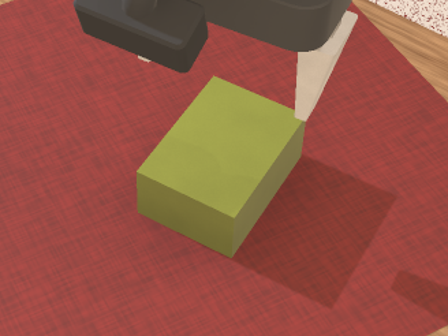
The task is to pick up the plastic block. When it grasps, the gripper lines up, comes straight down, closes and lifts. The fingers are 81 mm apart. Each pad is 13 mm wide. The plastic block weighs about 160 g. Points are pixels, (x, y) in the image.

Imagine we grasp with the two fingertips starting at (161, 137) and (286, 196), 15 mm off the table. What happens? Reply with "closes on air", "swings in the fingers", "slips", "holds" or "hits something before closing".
holds
